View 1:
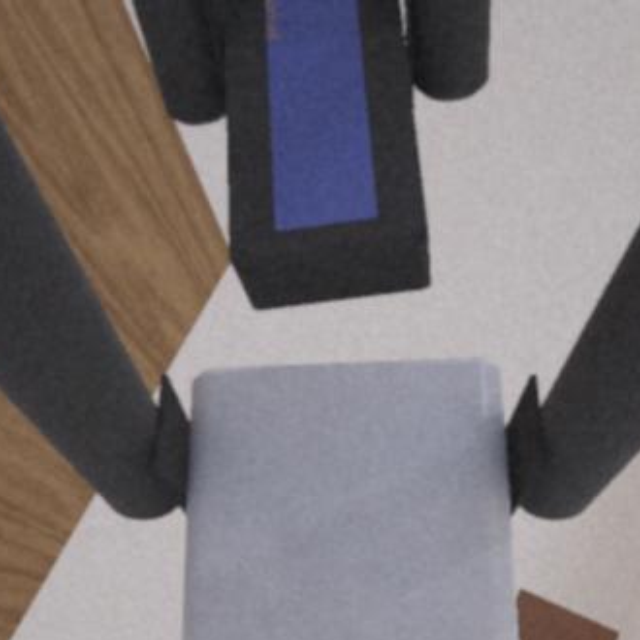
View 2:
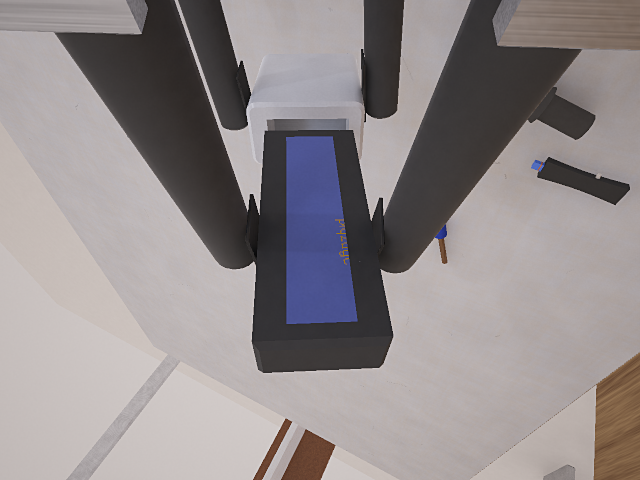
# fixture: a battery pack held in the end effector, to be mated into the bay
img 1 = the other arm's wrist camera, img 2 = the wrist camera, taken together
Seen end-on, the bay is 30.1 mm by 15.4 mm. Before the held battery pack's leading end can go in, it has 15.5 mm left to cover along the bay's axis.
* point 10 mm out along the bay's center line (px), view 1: (344, 331)
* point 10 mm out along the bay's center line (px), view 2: (307, 152)
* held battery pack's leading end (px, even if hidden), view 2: (308, 145)
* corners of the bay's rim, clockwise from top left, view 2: (266, 119), (349, 118), (347, 155), (270, 156)
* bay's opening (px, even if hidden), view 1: (344, 392)
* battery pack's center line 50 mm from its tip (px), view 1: (317, 29)
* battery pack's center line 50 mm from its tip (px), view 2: (316, 263)
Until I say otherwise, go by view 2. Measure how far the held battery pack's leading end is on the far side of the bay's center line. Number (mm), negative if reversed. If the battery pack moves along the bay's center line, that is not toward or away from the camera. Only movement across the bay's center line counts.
-5.9
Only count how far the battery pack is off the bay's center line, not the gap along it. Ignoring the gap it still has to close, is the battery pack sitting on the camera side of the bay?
Yes
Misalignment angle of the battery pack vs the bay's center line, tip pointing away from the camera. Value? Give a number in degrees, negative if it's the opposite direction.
-5
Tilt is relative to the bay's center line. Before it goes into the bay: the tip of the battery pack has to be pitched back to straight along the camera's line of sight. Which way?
Away from the lens
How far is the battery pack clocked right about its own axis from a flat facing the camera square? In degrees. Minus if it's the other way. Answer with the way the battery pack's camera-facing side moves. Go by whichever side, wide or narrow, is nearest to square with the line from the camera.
4
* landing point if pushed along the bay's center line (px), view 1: (336, 379)
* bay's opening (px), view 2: (308, 138)
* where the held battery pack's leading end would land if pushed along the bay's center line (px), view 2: (310, 123)
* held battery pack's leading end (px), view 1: (335, 281)
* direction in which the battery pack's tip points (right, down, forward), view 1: [0.07, 0.94, -0.33]
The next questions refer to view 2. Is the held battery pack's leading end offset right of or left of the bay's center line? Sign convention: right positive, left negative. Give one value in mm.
0.2
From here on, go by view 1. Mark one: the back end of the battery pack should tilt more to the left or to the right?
right
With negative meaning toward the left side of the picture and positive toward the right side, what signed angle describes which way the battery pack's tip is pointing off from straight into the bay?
+3°
